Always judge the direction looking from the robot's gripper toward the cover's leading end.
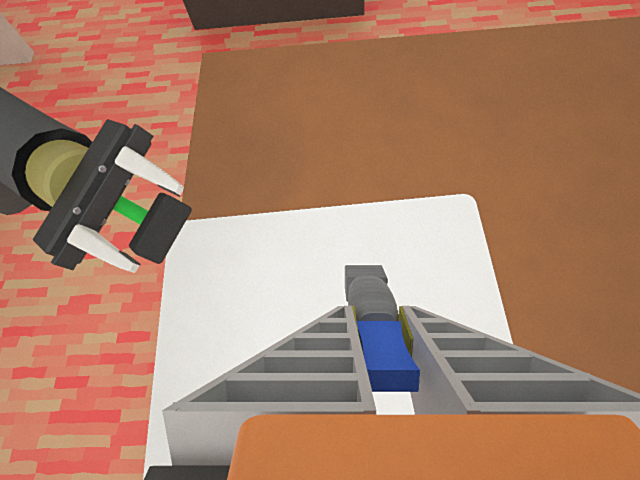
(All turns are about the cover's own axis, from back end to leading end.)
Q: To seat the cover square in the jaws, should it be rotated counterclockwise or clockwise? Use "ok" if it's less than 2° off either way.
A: ok
